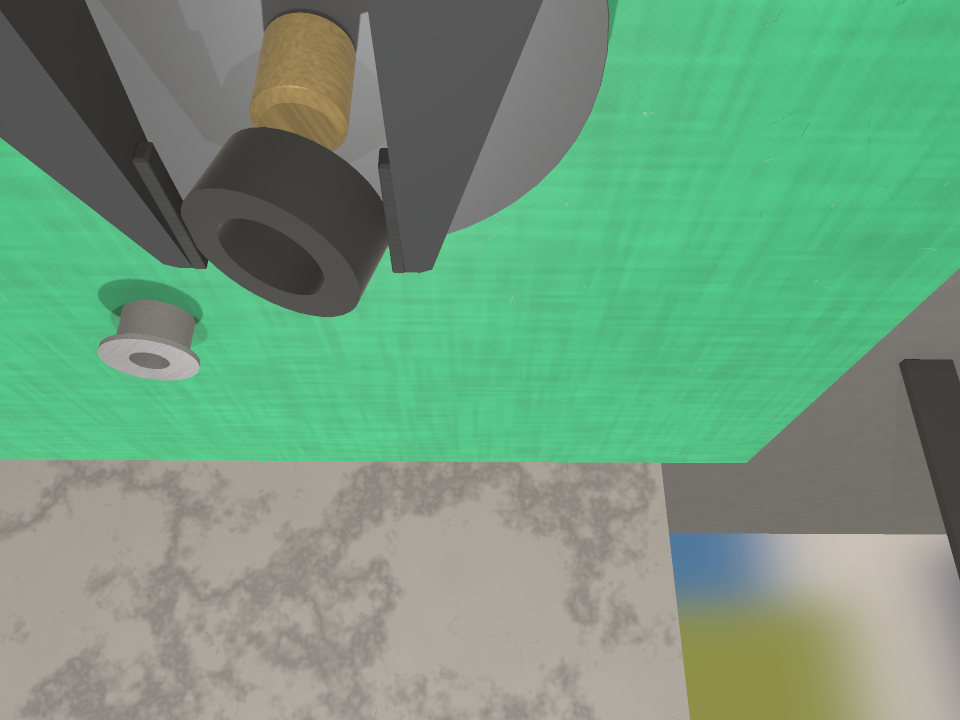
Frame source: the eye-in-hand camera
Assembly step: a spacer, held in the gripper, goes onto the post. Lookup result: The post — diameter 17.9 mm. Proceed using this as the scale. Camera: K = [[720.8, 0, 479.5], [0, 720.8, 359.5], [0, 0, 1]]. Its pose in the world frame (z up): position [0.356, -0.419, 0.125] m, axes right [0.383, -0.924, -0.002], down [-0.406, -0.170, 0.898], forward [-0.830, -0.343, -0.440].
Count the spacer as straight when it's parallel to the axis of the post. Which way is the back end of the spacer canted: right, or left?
It's canted left.

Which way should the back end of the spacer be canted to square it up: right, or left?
It should be canted right.

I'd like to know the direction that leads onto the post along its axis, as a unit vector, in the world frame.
[0.00, 0.00, -1.00]

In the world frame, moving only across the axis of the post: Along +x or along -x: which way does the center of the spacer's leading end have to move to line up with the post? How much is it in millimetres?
+x, 1.3 mm

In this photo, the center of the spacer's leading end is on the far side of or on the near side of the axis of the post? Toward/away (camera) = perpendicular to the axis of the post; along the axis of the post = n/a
Far side

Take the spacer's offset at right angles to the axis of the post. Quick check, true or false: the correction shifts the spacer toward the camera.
True

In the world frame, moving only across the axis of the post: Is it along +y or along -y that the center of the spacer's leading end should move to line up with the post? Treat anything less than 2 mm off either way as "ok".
+y

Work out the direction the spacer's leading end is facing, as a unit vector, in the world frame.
[0.08, -0.33, -0.94]
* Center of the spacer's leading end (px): [308, 199]
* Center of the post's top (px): [297, 131]
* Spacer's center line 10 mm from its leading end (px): [282, 240]
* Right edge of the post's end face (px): [335, 139]
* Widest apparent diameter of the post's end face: 79 px
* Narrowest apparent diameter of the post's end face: 52 px
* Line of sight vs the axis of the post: 47.8 degrees
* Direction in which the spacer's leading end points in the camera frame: [0.34, -0.82, 0.46]
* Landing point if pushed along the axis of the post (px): [315, 141]
